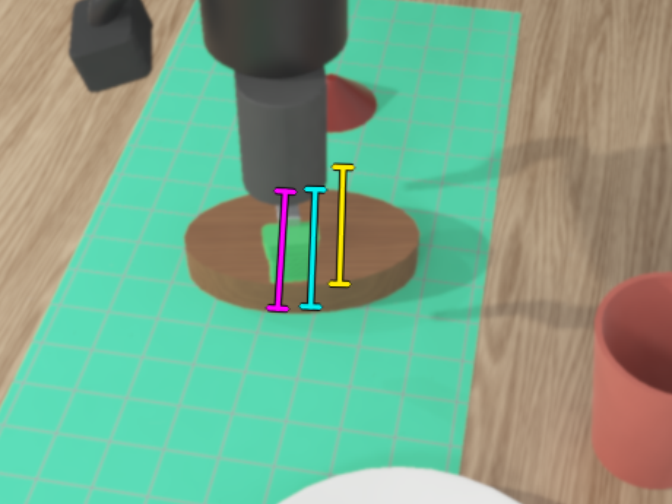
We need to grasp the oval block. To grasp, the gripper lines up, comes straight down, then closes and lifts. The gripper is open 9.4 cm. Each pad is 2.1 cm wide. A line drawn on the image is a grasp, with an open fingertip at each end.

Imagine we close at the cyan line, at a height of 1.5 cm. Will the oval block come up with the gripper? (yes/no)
yes
